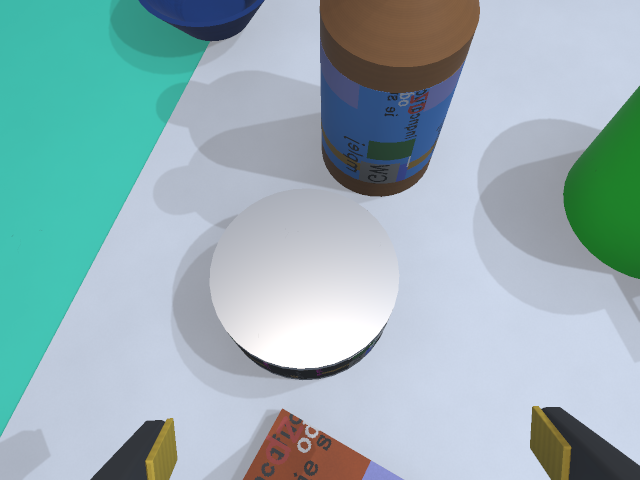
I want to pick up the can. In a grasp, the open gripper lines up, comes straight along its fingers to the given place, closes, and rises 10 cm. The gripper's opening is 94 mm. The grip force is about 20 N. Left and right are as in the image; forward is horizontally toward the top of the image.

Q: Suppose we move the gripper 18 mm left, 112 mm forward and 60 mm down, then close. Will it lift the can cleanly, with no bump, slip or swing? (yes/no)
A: no

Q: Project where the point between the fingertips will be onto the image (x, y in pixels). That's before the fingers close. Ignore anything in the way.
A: (300, 176)

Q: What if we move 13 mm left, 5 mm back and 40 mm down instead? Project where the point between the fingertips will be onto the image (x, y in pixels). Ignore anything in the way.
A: (307, 453)

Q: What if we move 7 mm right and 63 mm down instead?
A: (364, 440)
